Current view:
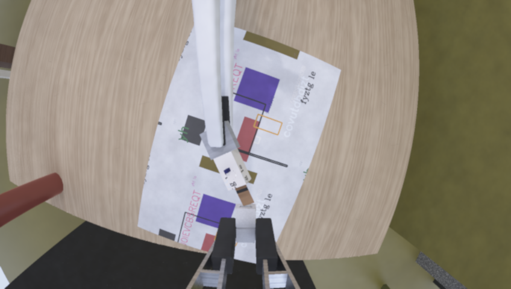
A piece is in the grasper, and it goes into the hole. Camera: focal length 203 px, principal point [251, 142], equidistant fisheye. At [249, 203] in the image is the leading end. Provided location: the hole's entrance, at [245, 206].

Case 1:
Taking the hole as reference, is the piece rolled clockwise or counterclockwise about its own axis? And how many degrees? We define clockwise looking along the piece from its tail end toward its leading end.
Hard to tell from this view: somewhere between 37.0° clockwise and 1.0° clockwise. I'd look again from closer, or from another side.
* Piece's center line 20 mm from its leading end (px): [232, 168]
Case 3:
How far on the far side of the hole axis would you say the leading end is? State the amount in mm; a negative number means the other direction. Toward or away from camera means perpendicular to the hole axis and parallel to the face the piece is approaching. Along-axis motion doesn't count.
-0.1
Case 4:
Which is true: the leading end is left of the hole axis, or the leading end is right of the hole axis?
Right
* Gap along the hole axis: 1.5 mm
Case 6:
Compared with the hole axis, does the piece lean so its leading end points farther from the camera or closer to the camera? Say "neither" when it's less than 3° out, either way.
Closer
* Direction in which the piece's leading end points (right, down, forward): [0.41, 0.91, 0.02]
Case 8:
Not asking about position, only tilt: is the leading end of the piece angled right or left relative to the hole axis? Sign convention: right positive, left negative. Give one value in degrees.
24.9
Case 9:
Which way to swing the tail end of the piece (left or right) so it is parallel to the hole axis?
Right
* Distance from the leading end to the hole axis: 1.9 mm
